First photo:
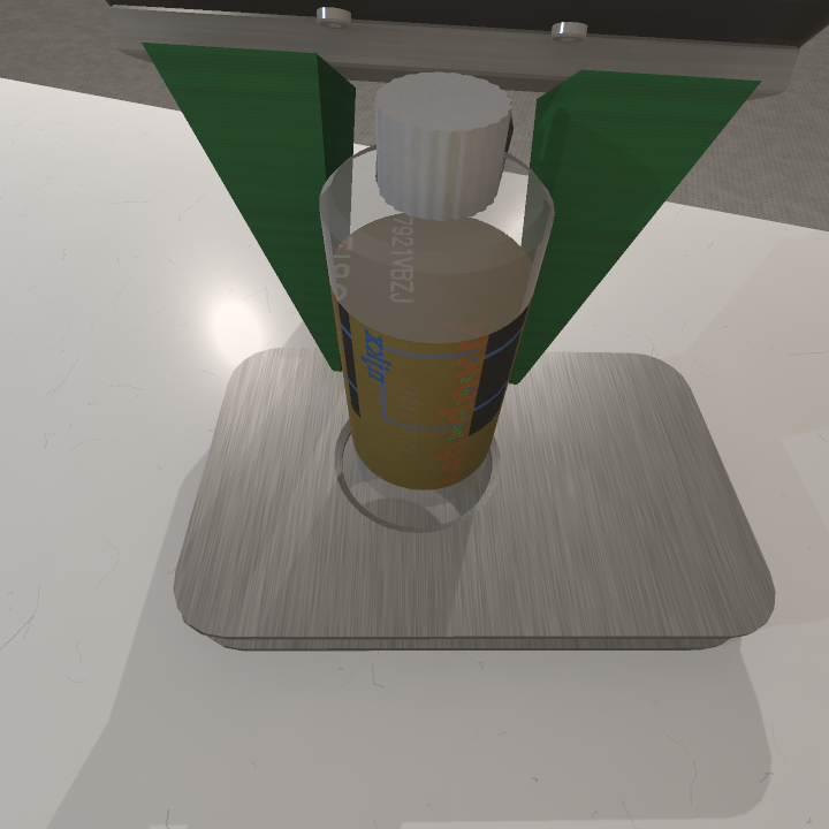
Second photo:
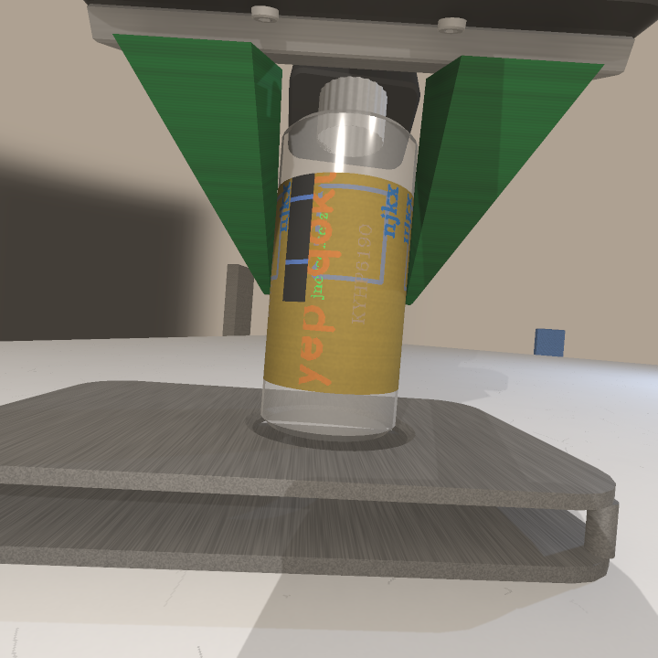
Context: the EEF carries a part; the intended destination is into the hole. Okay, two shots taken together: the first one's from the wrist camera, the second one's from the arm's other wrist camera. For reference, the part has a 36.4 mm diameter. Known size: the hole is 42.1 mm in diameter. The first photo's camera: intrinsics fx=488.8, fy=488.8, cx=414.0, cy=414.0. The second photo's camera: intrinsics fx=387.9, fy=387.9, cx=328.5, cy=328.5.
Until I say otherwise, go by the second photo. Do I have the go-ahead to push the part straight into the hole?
Yes. It's lined up and straight, so guide it straight in.
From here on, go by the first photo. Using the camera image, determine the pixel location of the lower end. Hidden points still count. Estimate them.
(420, 450)
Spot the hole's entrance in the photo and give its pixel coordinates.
(417, 454)
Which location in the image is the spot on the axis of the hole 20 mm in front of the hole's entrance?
(420, 411)
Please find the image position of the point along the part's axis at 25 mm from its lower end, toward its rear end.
(424, 394)
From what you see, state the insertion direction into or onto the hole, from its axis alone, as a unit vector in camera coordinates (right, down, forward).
[-0.03, 0.59, 0.81]
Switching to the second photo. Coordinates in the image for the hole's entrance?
(330, 423)
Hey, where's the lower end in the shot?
(327, 423)
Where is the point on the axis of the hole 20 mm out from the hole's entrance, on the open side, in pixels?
(335, 351)
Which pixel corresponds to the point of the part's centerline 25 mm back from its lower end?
(334, 331)
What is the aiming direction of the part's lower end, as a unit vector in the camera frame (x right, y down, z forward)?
[-0.08, 1.00, 0.01]
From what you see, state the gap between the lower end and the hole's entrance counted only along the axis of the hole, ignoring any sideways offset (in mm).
0
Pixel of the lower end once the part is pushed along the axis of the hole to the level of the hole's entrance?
(327, 424)
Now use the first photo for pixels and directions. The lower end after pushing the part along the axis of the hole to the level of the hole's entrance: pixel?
(420, 450)
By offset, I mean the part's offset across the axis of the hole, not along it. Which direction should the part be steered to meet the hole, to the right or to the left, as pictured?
It should be steered to the left.
